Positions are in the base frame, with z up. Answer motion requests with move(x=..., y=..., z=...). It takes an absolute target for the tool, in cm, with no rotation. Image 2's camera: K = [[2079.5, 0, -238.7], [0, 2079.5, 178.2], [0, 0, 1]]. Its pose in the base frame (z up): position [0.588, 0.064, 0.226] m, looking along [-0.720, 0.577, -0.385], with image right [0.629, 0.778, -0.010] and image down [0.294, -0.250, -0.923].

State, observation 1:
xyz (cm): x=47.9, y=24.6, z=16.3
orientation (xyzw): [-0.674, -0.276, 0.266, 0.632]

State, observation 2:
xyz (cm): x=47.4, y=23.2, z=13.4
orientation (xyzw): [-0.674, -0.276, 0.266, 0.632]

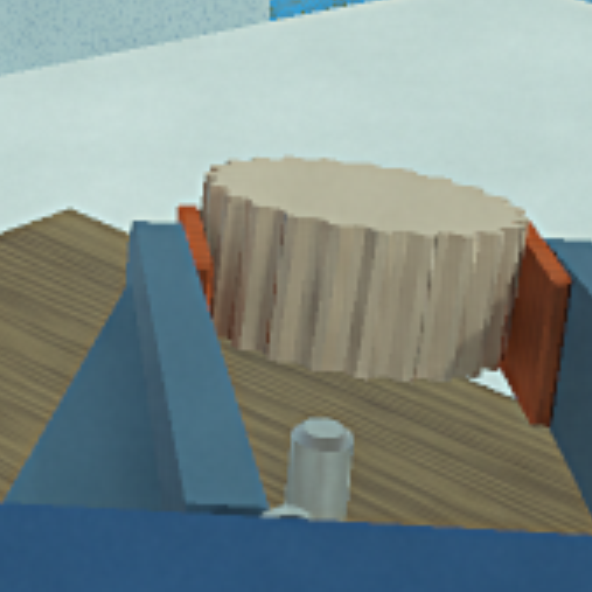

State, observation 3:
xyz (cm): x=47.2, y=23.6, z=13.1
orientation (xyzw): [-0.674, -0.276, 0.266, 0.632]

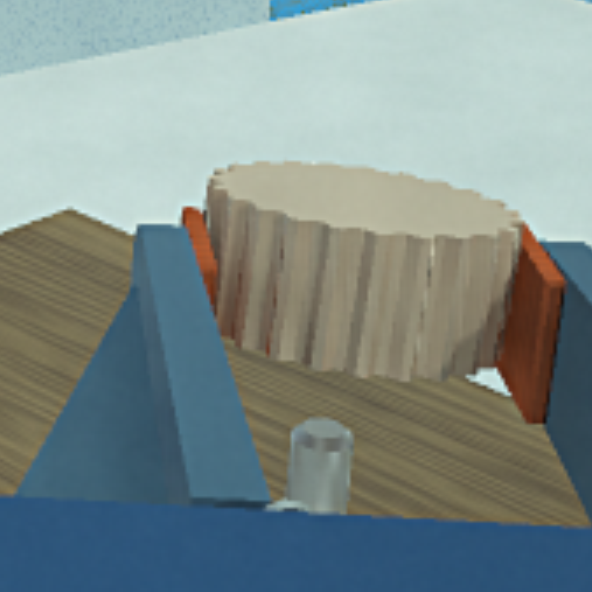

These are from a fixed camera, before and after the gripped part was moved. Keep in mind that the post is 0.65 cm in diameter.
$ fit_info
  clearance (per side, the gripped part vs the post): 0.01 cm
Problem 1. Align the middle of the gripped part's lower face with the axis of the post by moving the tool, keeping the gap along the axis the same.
move(x=47.1, y=23.6, z=13.1)
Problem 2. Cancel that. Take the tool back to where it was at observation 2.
move(x=47.4, y=23.2, z=13.4)
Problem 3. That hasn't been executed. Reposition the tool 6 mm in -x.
move(x=46.6, y=23.6, z=13.1)
